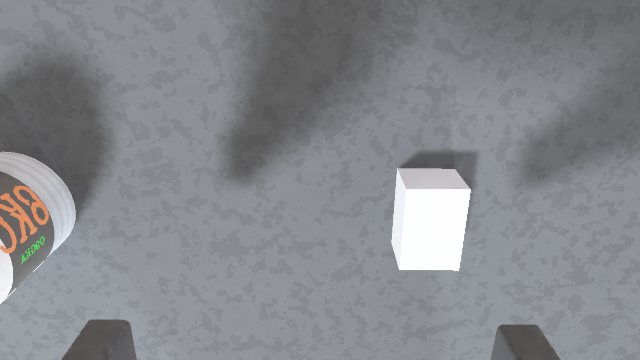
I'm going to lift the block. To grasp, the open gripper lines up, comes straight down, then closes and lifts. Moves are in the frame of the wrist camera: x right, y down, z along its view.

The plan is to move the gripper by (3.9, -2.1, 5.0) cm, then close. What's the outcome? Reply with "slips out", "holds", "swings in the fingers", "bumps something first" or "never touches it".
holds

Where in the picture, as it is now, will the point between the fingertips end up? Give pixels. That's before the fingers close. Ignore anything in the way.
(425, 237)
